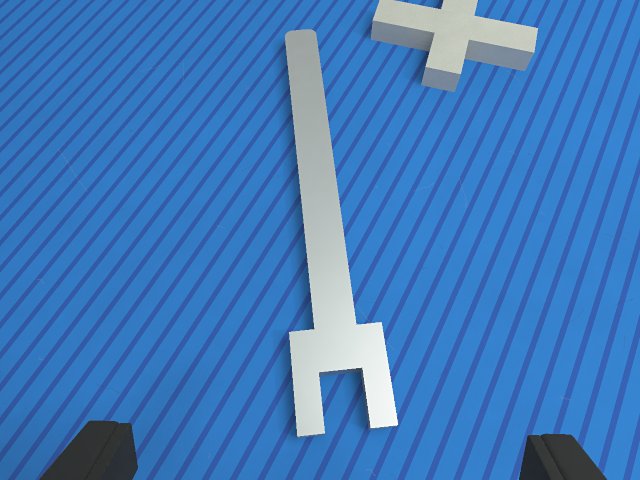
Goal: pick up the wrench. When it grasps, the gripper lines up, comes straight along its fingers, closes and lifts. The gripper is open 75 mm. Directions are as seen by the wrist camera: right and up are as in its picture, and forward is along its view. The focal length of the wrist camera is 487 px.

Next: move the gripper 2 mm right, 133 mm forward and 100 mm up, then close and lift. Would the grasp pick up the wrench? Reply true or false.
false

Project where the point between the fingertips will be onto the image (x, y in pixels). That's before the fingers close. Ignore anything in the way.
(327, 114)

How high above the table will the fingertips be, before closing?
41 mm
